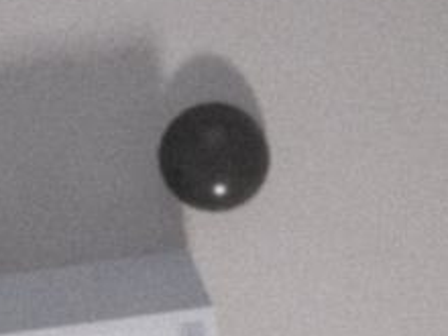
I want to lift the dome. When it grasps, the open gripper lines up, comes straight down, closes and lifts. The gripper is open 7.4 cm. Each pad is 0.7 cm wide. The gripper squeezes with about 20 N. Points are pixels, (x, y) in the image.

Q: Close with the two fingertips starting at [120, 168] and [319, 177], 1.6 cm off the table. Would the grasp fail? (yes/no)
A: yes
